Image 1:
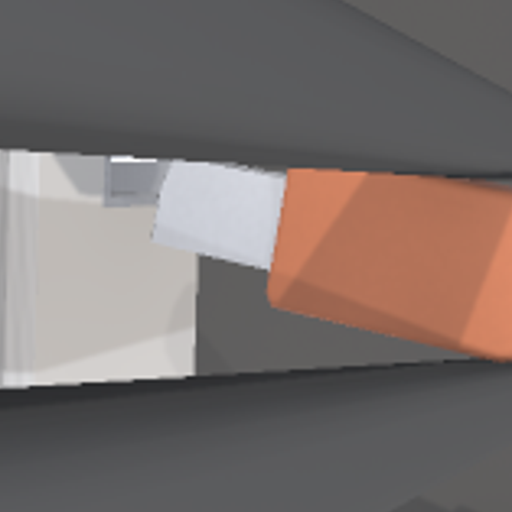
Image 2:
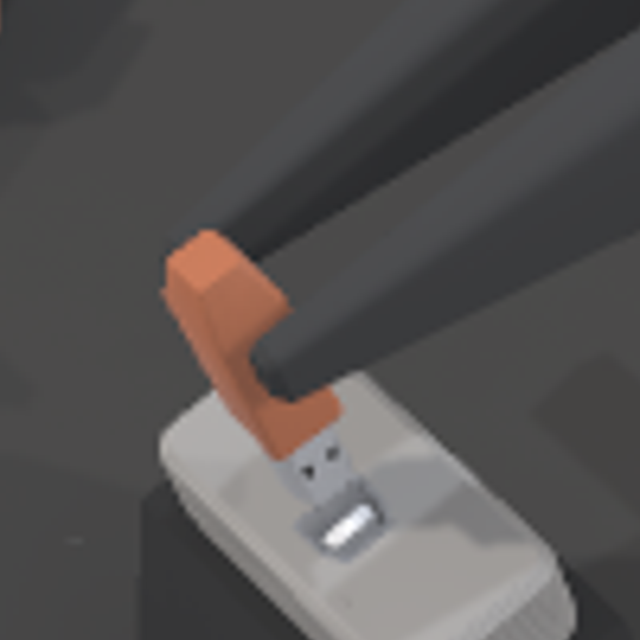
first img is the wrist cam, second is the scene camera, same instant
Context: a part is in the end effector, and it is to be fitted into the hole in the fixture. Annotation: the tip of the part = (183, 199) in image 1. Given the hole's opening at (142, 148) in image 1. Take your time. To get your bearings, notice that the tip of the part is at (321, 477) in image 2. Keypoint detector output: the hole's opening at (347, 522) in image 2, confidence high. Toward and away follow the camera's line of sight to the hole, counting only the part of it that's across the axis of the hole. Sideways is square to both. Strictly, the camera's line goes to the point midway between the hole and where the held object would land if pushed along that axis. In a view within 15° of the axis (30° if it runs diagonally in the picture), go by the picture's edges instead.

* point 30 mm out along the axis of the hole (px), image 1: (458, 168)
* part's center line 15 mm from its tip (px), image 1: (339, 234)
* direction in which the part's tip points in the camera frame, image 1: [-0.91, -0.20, 0.37]
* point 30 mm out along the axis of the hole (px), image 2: (281, 372)
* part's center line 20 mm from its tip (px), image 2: (262, 368)
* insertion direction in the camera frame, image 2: [0.24, 0.73, 0.64]
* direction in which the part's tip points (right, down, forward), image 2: [0.33, 0.77, 0.55]
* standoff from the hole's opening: 4.7 mm
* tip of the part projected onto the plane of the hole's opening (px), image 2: (331, 500)
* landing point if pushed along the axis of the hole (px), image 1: (137, 195)

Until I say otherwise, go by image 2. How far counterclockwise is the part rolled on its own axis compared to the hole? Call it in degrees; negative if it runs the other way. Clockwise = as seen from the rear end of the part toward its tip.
-3

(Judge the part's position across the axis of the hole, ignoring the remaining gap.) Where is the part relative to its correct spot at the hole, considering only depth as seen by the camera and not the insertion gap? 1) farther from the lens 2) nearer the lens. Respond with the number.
1

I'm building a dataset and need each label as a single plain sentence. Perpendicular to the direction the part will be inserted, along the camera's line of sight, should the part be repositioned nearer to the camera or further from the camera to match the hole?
It should be repositioned nearer to the camera.

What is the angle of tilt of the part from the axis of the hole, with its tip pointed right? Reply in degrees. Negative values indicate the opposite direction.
3

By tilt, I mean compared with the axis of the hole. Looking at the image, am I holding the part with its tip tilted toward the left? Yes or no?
No

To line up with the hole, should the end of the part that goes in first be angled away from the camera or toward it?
away

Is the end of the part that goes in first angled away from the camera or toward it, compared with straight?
toward

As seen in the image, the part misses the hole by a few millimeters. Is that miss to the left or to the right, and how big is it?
To the left, 0.7 mm

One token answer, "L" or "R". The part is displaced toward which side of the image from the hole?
L
